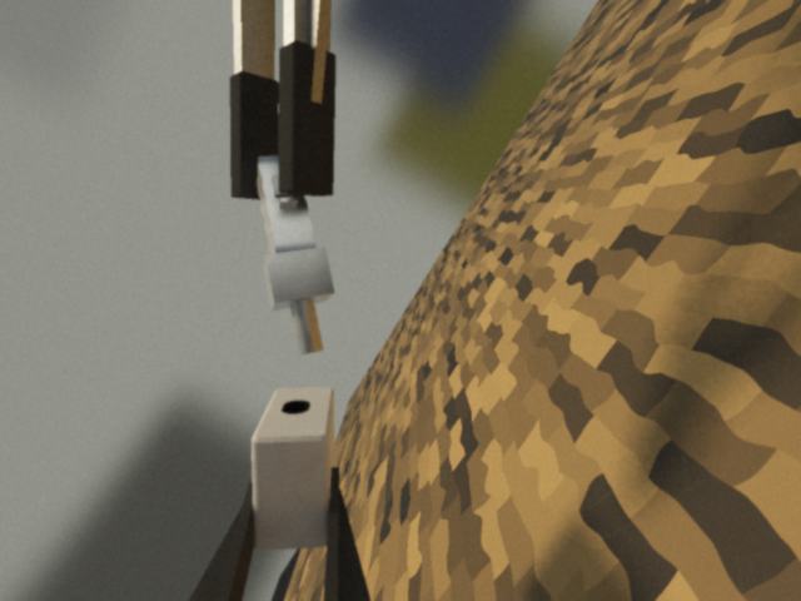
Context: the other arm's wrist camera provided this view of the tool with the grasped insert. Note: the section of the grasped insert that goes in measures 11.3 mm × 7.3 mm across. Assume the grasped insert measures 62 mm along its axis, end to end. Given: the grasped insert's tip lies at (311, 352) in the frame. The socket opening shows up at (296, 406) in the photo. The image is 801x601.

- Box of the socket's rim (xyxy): [281, 399, 310, 414]
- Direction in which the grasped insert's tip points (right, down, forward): [0.21, 0.97, -0.08]
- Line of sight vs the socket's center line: 70 degrees
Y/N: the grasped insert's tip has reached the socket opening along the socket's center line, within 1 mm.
No
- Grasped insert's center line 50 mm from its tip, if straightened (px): (309, 193)
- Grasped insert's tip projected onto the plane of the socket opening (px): (312, 404)
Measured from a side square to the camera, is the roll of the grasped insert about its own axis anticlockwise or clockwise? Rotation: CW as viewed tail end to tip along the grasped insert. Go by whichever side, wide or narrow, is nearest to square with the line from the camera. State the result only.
Anticlockwise
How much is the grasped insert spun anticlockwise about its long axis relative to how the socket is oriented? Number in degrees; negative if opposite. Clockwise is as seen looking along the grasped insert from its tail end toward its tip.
14
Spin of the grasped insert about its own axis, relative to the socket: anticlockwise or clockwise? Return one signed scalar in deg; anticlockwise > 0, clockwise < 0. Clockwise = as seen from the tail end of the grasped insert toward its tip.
14
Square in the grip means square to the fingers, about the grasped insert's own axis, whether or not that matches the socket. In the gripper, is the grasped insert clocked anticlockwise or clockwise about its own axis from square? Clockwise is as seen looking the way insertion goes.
Clockwise
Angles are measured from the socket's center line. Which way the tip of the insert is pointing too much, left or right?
It points too much to the right.
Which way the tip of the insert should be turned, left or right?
It should be turned to the left.
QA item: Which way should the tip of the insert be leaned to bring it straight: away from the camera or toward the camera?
The tip should be leaned 15° away from the camera.
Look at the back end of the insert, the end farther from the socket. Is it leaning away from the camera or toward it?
Away
